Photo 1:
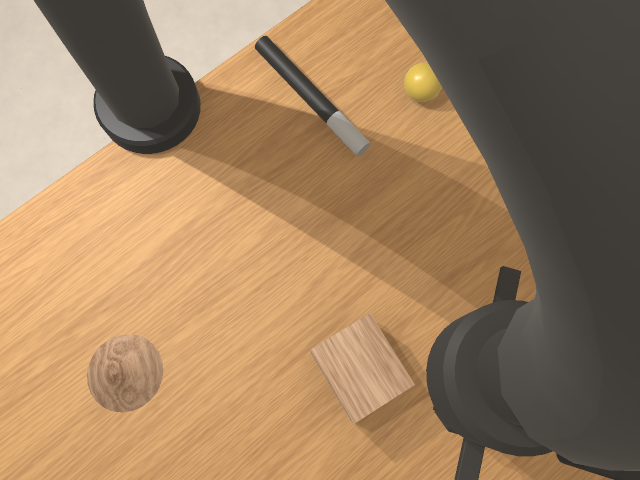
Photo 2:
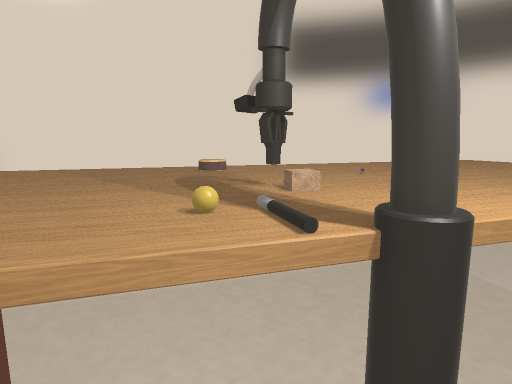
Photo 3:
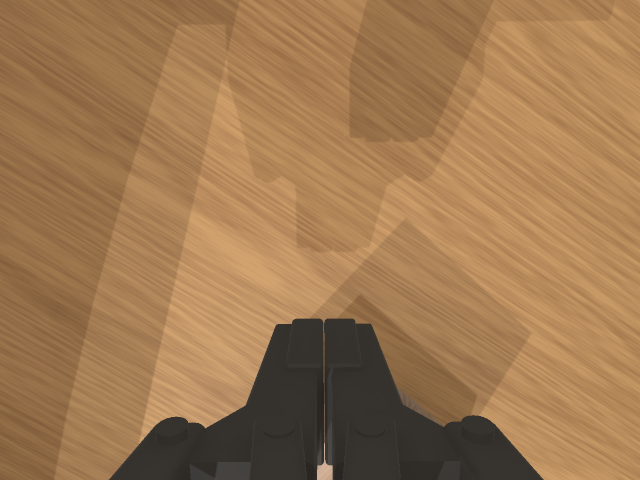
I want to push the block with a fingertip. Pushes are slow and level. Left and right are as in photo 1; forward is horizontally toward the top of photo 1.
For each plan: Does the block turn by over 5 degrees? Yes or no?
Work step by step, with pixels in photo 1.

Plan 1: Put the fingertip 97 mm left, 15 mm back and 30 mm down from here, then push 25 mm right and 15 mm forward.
Center of mass: (360, 367)
Path: (310, 400) to (342, 380)
Looking along the push, its line passes 1 mm right of the center of mass.
That leaves almost no lever to turn it.
Answer: No
